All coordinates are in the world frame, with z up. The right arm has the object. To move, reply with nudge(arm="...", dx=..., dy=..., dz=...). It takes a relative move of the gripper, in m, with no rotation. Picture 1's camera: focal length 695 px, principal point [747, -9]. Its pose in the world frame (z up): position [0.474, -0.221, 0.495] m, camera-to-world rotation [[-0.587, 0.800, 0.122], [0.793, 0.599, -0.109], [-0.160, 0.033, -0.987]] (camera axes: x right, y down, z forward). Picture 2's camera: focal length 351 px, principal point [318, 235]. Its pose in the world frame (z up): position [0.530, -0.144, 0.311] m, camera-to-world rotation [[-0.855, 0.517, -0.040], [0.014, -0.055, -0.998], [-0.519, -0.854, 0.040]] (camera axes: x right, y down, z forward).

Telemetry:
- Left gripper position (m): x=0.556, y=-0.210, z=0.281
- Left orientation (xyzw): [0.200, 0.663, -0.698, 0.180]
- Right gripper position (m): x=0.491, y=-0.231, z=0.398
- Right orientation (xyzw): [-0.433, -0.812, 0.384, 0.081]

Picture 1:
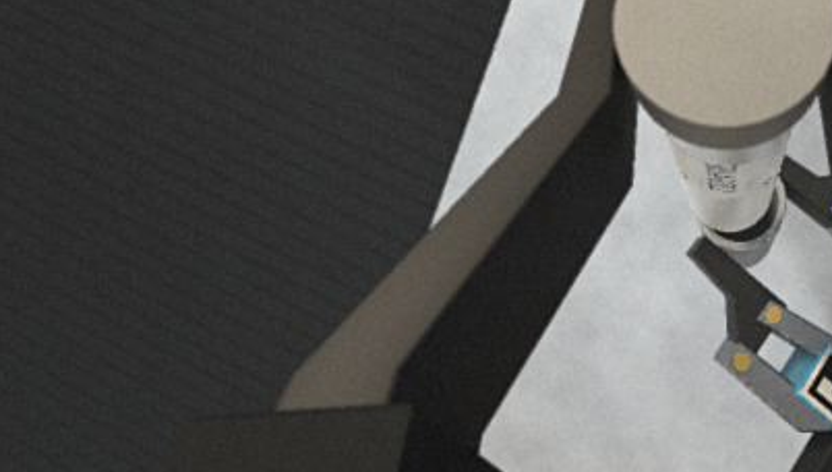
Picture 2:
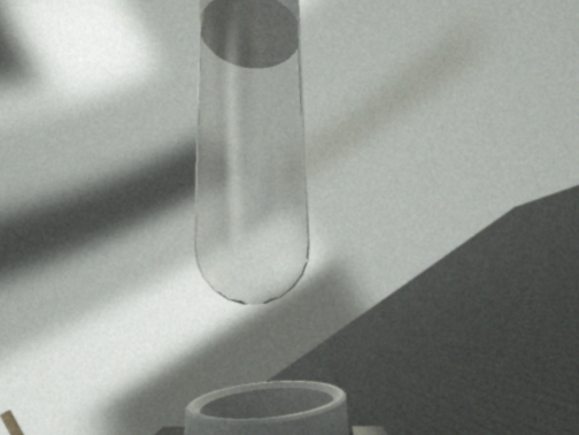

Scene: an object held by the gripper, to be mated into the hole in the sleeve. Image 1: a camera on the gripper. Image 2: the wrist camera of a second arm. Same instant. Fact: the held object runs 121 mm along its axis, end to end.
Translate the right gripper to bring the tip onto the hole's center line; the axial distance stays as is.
nudge(arm="right", dx=-0.002, dy=0.002, dz=-0.001)
